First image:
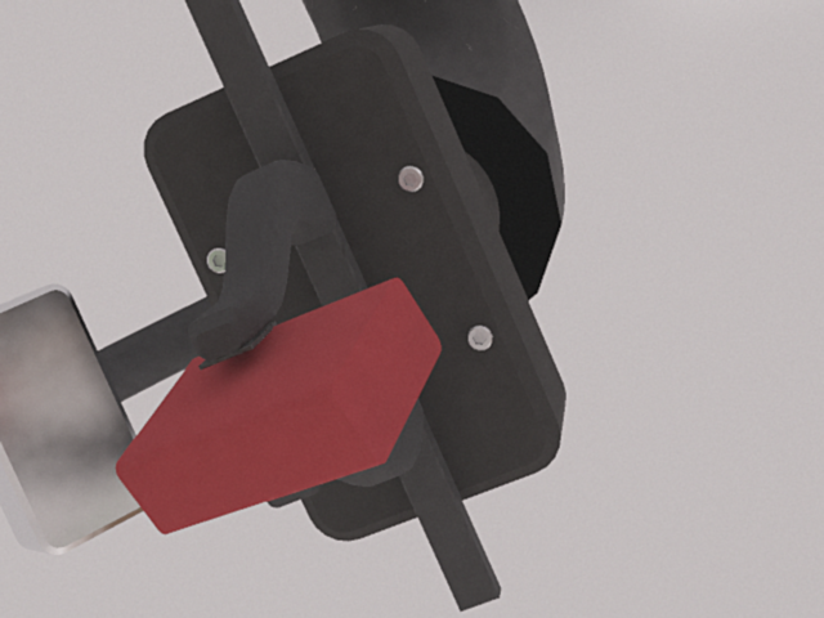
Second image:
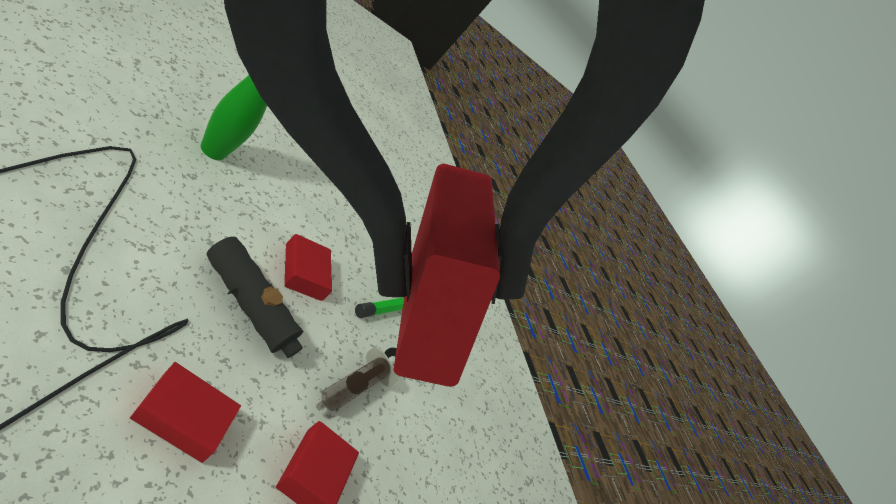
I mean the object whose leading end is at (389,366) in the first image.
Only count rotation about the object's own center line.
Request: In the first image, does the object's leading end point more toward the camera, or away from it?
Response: toward

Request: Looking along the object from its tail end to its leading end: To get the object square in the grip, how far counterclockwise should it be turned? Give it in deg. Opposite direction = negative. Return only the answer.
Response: 14.0

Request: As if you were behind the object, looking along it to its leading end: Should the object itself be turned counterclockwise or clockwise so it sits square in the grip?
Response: counterclockwise
